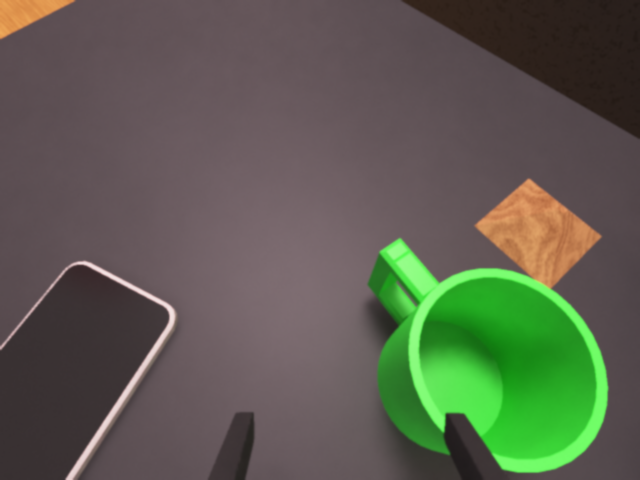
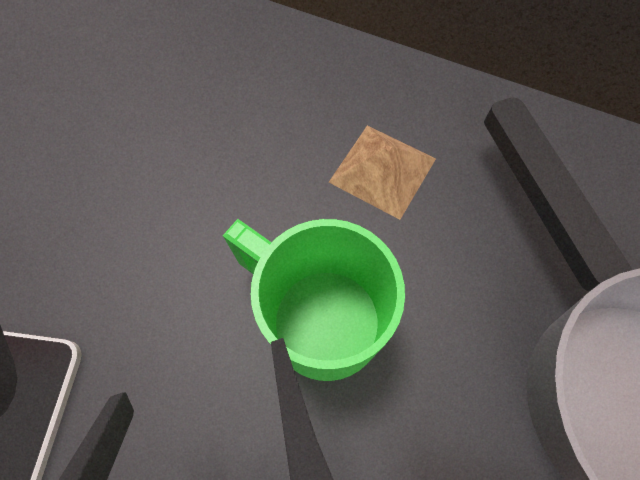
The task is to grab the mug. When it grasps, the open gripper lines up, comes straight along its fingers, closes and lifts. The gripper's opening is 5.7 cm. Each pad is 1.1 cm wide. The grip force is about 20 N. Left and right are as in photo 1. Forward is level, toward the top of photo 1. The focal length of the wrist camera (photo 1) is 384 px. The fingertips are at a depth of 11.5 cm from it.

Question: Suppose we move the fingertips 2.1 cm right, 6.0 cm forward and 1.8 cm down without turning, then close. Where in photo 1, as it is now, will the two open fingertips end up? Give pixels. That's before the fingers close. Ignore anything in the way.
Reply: (323, 261) and (462, 261)

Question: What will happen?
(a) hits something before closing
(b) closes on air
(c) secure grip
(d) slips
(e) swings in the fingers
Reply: a

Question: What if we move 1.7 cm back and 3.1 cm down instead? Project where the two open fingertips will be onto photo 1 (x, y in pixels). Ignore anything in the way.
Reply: (263, 476) and (424, 476)
